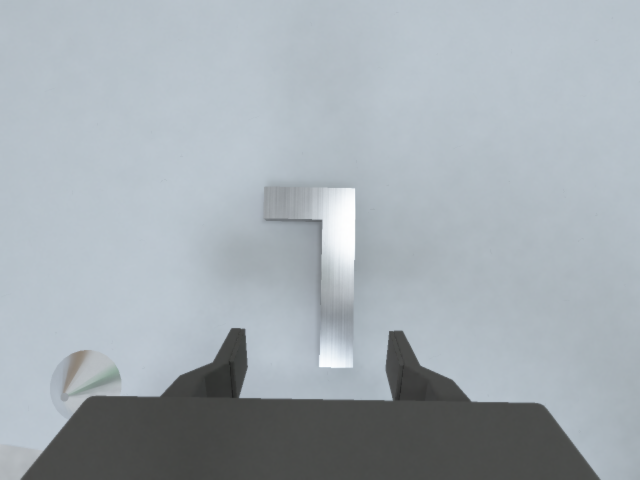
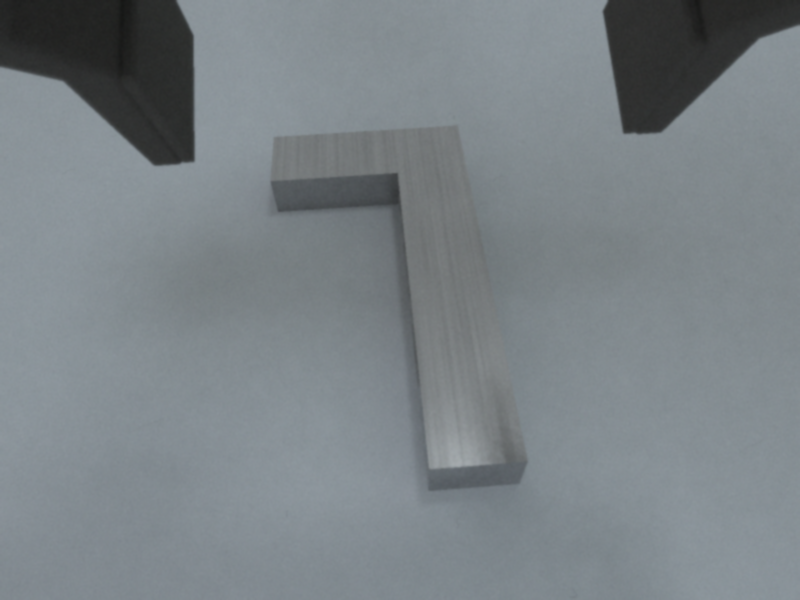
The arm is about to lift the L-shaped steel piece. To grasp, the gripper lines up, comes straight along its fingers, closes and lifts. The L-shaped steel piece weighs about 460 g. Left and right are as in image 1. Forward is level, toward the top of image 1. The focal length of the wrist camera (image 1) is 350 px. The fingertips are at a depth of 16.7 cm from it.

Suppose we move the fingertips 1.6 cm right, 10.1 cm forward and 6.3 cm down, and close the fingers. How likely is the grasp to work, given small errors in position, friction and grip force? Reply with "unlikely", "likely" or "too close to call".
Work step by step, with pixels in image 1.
Open fingertips: (291, 175) and (390, 177)
Their height above the table: 3.5 cm
Way in: clear.
Between the pads: nothing. They close 3.7 cm to the side of it.
Answer: unlikely

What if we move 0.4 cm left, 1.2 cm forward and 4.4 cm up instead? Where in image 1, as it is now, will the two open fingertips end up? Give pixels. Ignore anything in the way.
(209, 340) and (398, 344)

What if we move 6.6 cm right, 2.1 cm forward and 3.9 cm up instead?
(402, 313) and (581, 316)

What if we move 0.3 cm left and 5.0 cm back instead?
(239, 456) and (382, 459)

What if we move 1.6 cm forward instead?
(247, 314) and (386, 316)

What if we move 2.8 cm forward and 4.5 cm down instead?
(262, 284) and (371, 286)

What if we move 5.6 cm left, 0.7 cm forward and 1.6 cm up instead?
(109, 340) and (264, 343)

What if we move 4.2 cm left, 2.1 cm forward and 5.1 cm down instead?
(196, 294) and (303, 296)
